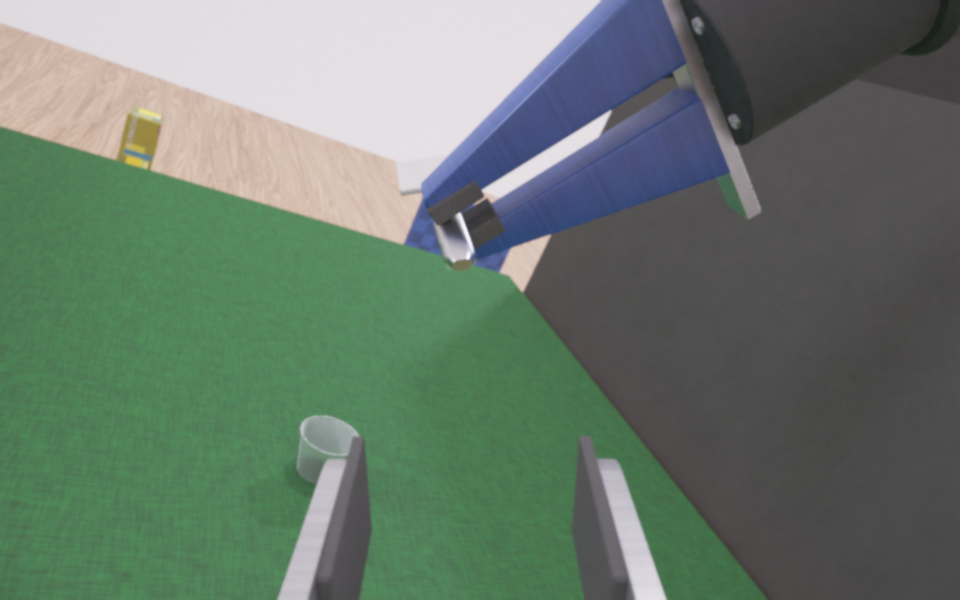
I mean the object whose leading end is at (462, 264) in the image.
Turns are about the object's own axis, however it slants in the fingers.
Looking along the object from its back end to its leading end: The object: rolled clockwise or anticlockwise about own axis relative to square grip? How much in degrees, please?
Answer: 24 degrees anticlockwise
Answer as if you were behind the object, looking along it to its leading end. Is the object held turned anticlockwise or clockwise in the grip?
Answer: anticlockwise
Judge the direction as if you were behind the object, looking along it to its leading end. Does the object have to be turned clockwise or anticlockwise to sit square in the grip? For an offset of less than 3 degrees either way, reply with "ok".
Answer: clockwise
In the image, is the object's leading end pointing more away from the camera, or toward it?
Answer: toward
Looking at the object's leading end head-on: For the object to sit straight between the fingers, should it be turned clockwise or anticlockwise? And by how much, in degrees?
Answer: 24 degrees anticlockwise
